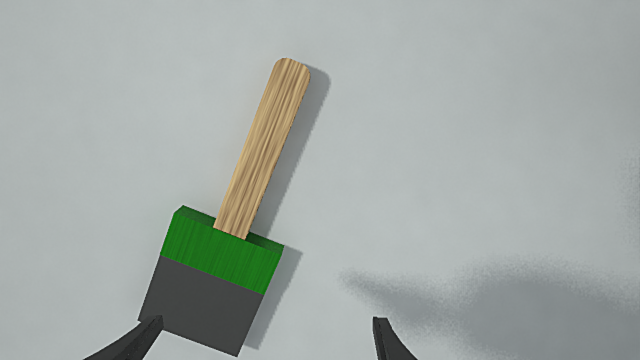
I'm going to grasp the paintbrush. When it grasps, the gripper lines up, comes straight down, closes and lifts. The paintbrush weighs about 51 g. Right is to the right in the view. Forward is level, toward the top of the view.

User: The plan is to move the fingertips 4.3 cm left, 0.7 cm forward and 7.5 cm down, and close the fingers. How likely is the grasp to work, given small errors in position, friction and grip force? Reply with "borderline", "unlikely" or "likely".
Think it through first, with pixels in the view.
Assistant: Open fingertips: [141, 224] and [276, 225]
Their height above the table: 0.9 cm
Way in: clear.
The fingers overlap it by 0.4 cm from their tips.
Width at the pads: 4.4 cm
Once gripped, the pads press on it about 20° from head-on.
Weight: about 51 g
Center of mass: [227, 241], 1.2 cm horizontally from the middle of where it's gripped
The pads can hold that.
Answer: likely
